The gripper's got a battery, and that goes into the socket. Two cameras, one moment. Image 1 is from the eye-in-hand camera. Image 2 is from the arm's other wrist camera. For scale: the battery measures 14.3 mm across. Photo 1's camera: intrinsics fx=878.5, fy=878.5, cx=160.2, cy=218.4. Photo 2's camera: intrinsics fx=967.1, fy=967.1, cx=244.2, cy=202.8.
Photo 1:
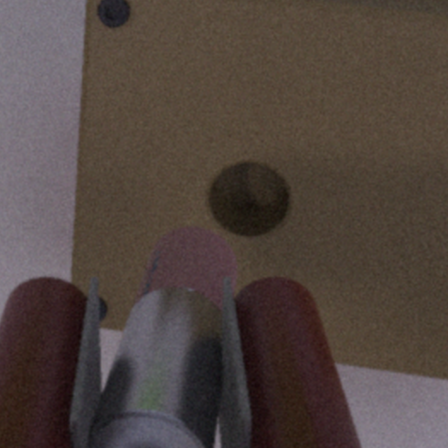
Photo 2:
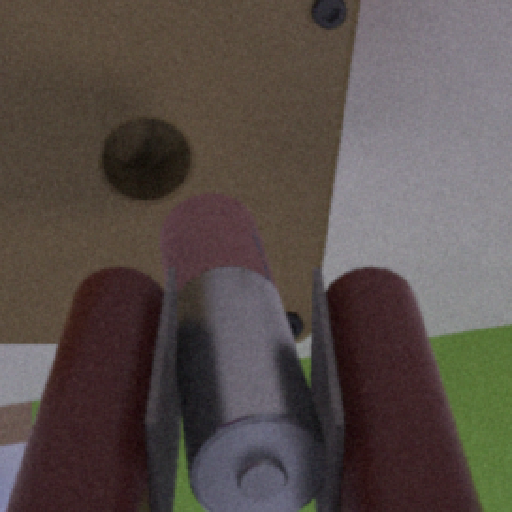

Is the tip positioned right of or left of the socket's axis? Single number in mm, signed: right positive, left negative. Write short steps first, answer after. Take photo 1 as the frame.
Tip at (193, 266), socket at (248, 201)
Gap along the axis ≈ 28.5 mm
Pushed straight in, it lands at (208, 200)
Its miss has a component of 40.1 px left
Scale that way ≈ 5.27 px/mm
Offset = 40.1 / 5.27 = 7.6 mm
=> -7.6
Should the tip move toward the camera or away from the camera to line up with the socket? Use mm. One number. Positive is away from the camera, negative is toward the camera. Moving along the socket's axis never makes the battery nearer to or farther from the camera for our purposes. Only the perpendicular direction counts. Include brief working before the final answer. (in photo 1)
Photo 1: tip at (193, 266), socket at (248, 201)
Photo 2: tip at (208, 236), socket at (147, 161)
Let g be the gap along the axis, d the offset away from photo 1's camera, and s the offset to the right in photo 1
s ≈ -7.6 mm
In photo 1 it looks 11.3 mm out along the axis: 0.37 g + 0.93 d + 0.06 s = 11.3
In photo 2 it looks 11.6 mm out along the axis: 0.4 g - 0.9 d - 0.17 s = 11.6
Solving: g = 28.6 mm, d = 1.3 mm
=> -1.3
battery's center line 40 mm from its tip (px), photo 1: (158, 412)
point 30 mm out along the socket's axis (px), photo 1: (240, 271)
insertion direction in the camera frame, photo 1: [0.13, -0.39, 0.91]
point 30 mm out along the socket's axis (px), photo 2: (156, 246)
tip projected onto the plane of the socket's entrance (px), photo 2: (191, 158)
